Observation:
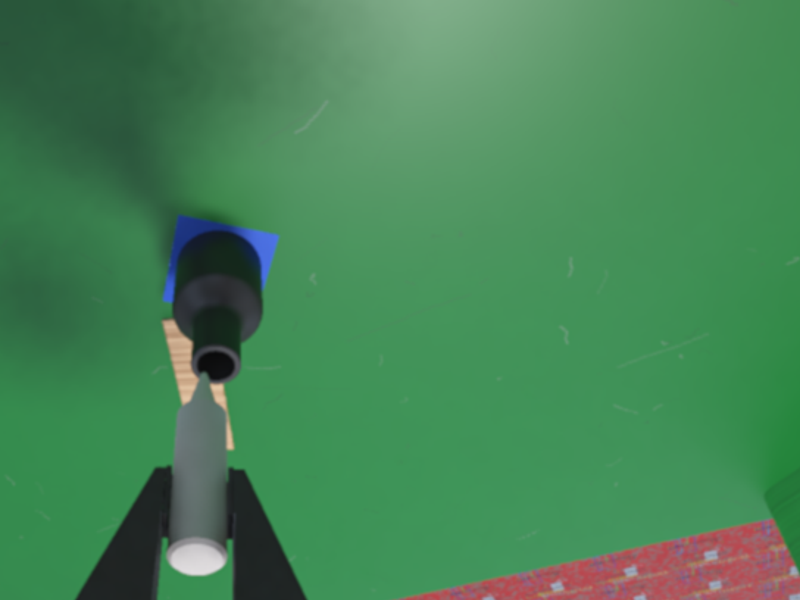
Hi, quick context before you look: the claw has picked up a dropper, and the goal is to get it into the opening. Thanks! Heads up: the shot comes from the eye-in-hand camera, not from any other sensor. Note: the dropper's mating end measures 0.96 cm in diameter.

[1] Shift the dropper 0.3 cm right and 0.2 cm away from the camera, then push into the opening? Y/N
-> Yes. It's already straight, so go ahead.
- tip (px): [203, 375]
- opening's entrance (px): [215, 365]
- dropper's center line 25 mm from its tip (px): [201, 435]
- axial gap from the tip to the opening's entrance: 0.7 cm
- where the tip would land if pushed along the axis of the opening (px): [204, 360]
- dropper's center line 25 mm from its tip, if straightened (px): [200, 436]
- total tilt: 2°
